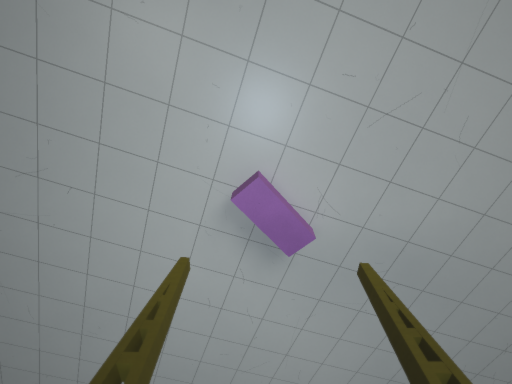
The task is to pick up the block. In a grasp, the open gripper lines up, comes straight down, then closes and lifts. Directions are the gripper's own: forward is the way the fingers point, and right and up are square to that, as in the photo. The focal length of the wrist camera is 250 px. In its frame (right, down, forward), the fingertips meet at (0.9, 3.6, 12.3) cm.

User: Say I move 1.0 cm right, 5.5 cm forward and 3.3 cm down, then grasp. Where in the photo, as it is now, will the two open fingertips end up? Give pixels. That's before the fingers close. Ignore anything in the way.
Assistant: (225, 251) and (336, 254)

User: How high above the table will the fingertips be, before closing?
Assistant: 1.0 cm

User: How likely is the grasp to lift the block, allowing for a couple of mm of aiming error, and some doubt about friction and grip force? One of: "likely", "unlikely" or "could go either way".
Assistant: unlikely
